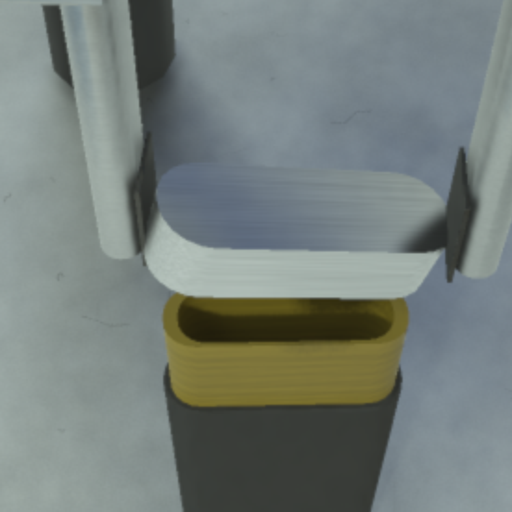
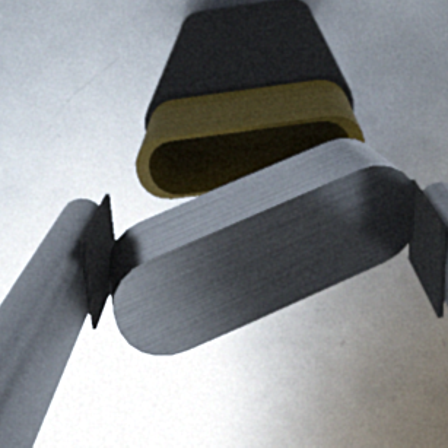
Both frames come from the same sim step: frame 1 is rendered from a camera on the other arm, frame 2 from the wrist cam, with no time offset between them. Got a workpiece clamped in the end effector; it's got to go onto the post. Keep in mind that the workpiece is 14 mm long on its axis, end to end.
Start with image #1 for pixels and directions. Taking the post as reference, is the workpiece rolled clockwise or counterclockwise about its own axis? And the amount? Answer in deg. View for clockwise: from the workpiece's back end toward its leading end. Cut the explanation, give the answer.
counterclockwise, 10°
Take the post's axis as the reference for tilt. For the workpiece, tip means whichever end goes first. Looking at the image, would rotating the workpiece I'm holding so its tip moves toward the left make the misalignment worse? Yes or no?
Yes
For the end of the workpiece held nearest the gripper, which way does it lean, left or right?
right
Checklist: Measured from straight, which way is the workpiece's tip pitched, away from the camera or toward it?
The tip is pitched 3° toward the camera.
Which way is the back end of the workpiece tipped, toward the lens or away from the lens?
Away from the lens
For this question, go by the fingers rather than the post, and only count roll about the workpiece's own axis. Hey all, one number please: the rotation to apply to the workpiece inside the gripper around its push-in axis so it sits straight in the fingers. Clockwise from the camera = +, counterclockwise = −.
15°
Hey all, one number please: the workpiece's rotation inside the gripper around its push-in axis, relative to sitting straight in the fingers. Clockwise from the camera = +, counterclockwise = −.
-15°
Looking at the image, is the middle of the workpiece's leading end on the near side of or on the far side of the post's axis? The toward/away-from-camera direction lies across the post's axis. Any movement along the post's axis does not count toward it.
near side
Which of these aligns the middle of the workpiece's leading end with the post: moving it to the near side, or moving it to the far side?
far side
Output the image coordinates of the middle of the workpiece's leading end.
[288, 257]
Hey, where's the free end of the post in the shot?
[285, 314]
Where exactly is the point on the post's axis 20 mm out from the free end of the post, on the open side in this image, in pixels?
[288, 254]
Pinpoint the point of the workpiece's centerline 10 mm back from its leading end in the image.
[304, 222]
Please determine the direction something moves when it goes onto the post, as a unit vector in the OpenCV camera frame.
[0.00, 0.52, 0.86]
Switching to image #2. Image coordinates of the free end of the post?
[249, 158]
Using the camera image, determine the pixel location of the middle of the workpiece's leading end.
[251, 223]
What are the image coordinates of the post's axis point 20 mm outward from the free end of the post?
[250, 204]
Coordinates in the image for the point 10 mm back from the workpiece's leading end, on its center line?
[266, 249]
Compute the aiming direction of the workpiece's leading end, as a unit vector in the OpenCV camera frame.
[-0.23, -0.27, 0.93]
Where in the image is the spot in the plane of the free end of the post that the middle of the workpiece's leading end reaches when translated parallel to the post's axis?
[249, 169]
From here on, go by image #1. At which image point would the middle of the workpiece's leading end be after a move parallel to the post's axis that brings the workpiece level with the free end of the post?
[285, 325]
